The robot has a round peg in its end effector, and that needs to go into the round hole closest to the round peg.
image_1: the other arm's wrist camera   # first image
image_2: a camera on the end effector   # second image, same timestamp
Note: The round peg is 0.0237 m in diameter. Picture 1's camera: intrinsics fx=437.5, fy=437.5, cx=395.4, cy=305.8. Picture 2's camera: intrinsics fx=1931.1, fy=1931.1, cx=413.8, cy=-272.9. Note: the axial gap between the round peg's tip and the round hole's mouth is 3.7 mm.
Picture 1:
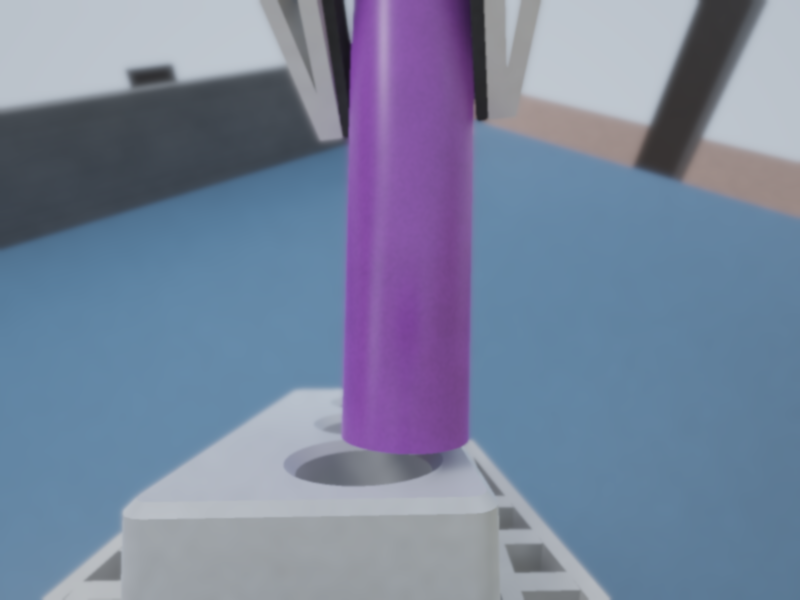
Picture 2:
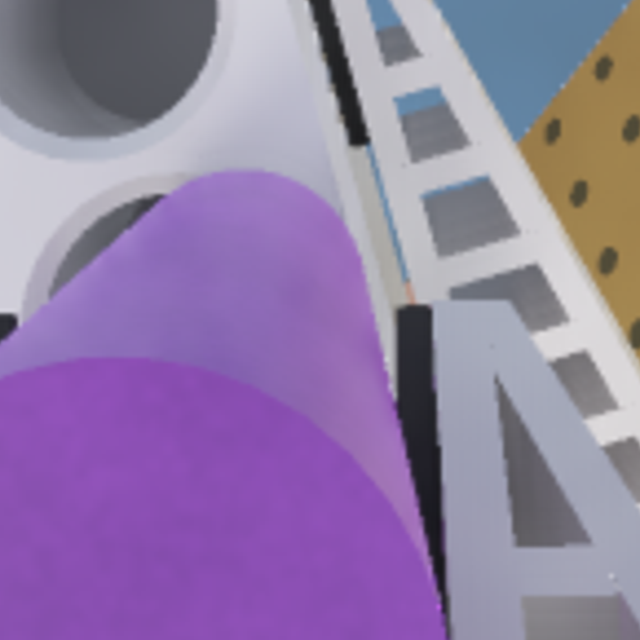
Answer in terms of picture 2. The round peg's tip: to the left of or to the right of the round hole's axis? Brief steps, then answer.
Tip at [241, 297], round hole at [170, 327]
Gap along the axis ≈ 3.7 mm
Pushed straight in, it lands at [243, 292]
Its miss has a component of 72.9 px to the right
Scale that way ≈ 10.46 px/mm
Offset = 72.9 / 10.46 = 7.0 mm
Answer: right
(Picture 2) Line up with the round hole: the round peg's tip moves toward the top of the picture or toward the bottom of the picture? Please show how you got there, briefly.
Tip at [241, 297], round hole at [170, 327]
Gap along the axis ≈ 3.7 mm
Pushed straight in, it lands at [243, 292]
Its miss has a component of 34.0 px toward the top of the picture
Scale that way ≈ 10.83 px/mm
Offset = 34.0 / 10.83 = 3.1 mm
Answer: down
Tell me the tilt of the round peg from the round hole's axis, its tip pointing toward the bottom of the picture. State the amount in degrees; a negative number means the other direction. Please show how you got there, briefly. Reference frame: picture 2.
Tip at [241, 297]
50 mm back along its center line: [212, 385]
If it were straight, that would be at [189, 387]
The difference has a component of 1.2 px toward the top of the picture
At about 15.23 px/mm, that's 1.2 / 15.23 = 0.1 mm
Its back end leans asin(0.1 / 50) = 0° that way
Answer: 0
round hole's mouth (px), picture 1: [364, 457]
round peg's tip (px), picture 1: [404, 435]
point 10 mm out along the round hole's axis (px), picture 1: [363, 402]
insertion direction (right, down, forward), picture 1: [0.01, 1.00, -0.05]
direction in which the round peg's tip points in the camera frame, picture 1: [-0.02, 1.00, -0.04]
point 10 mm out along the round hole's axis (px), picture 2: [158, 342]
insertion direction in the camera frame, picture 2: [-0.02, 0.17, 0.99]
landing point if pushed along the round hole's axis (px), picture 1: [405, 455]
